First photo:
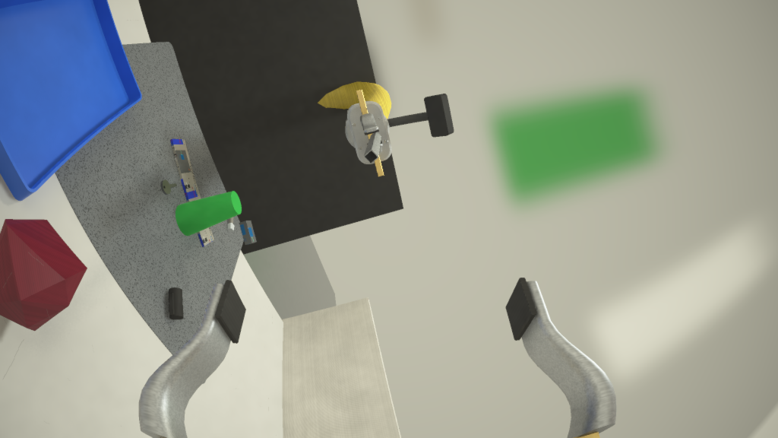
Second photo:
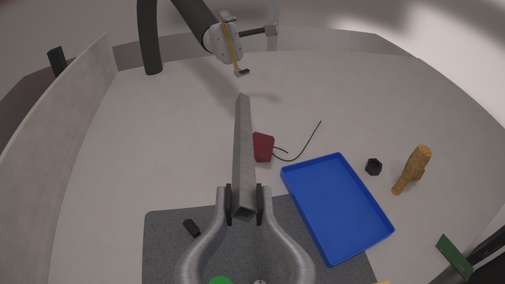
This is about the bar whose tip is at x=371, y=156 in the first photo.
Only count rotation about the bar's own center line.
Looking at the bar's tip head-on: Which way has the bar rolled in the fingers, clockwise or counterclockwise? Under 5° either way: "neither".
counterclockwise

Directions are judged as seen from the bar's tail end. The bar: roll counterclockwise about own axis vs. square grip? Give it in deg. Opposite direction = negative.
-28

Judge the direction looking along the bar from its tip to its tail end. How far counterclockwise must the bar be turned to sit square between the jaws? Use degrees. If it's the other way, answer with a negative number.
-28

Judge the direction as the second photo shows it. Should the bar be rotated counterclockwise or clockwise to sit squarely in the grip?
counterclockwise

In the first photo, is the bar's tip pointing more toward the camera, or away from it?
toward
